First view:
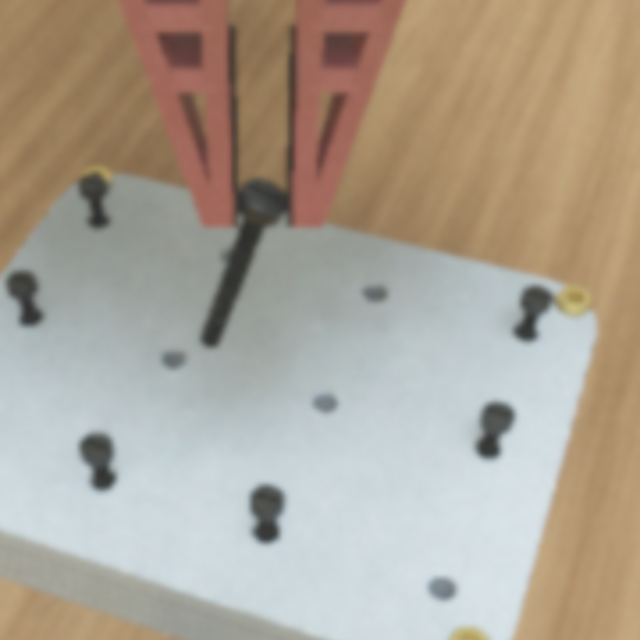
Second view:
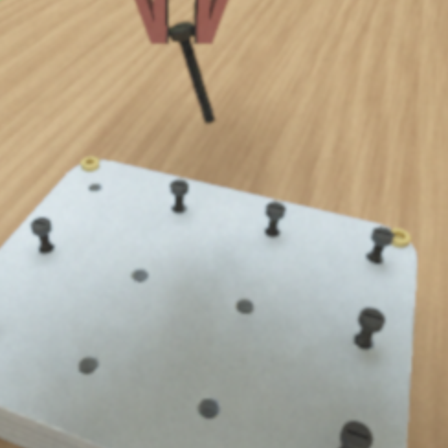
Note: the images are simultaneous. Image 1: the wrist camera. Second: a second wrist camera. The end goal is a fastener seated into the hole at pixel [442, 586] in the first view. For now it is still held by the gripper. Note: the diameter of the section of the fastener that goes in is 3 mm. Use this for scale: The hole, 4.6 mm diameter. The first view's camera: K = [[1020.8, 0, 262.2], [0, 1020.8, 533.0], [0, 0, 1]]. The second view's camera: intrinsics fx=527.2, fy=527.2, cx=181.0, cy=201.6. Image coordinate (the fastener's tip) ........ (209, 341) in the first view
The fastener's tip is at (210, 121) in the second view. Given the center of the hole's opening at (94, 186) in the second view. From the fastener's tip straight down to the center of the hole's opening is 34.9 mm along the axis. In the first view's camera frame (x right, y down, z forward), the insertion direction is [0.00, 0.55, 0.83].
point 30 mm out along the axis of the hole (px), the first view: (477, 467)
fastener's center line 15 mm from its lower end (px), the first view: (240, 258)
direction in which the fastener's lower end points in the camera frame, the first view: [-0.29, 0.52, 0.80]
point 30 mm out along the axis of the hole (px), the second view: (83, 103)
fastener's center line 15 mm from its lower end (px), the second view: (193, 67)
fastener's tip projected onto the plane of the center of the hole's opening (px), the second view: (205, 224)
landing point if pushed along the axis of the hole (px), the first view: (218, 494)

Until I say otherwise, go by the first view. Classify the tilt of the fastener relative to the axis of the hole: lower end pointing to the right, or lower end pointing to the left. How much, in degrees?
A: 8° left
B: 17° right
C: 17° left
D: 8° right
C

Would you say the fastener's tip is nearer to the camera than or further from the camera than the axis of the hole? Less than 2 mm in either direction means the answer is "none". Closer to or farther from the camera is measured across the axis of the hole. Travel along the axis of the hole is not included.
further

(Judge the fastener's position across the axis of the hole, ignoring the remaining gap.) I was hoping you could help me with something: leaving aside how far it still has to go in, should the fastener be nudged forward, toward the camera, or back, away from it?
forward

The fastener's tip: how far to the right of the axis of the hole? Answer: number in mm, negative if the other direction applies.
-36

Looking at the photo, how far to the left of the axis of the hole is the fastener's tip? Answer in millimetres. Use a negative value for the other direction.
+36

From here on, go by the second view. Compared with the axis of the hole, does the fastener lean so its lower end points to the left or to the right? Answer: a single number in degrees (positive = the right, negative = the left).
+17

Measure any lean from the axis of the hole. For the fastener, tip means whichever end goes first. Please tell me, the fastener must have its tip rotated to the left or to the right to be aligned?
To the left.
